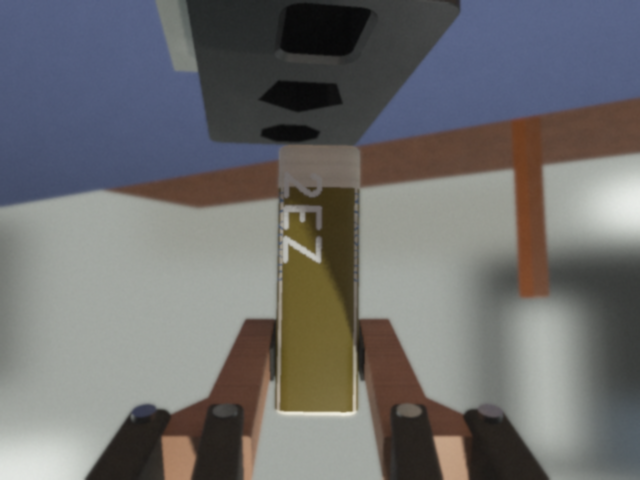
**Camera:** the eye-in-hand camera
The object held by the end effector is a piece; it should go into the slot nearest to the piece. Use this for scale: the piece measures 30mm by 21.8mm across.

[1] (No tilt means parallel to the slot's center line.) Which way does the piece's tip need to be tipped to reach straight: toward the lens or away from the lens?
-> Away from the lens, by 1.7°.
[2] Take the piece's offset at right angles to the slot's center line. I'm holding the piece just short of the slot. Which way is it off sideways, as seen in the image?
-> Left.
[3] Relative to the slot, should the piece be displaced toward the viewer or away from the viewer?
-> Away from the viewer
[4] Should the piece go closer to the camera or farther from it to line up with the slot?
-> Farther
